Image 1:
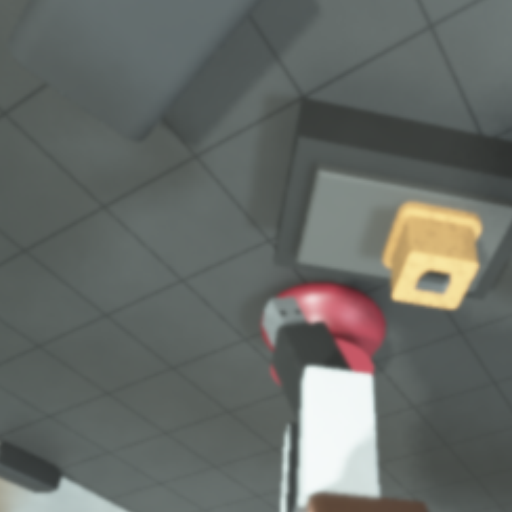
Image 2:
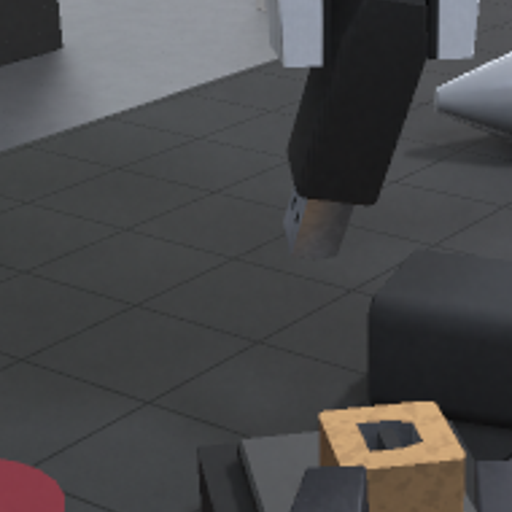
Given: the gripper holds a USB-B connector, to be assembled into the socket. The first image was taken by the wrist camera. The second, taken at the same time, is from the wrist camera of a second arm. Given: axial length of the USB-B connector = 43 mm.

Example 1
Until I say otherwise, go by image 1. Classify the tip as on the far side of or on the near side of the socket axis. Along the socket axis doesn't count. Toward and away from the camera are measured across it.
near side
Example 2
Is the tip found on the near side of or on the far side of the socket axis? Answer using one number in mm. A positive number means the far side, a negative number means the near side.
-6
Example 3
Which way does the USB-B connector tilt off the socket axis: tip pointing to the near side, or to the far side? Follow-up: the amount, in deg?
7° to the far side
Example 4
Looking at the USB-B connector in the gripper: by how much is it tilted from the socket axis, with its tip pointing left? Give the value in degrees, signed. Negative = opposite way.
22
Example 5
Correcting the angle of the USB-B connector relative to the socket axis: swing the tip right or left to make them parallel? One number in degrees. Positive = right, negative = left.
22
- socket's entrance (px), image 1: (434, 281)
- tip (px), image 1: (280, 309)
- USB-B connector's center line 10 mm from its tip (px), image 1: (294, 337)
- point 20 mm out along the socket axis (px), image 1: (439, 345)
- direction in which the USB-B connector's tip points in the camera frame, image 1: [-0.36, -0.69, 0.62]
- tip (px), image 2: (310, 242)
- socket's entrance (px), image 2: (390, 434)
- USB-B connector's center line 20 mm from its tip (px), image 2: (345, 133)
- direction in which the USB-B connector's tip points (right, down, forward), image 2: [-0.29, 0.65, 0.70]
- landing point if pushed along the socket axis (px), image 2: (312, 327)
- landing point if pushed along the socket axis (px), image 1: (283, 267)
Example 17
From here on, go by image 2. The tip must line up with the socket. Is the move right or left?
right
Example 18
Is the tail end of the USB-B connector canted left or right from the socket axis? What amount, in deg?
15° right
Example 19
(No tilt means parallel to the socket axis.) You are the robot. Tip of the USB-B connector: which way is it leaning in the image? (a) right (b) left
b
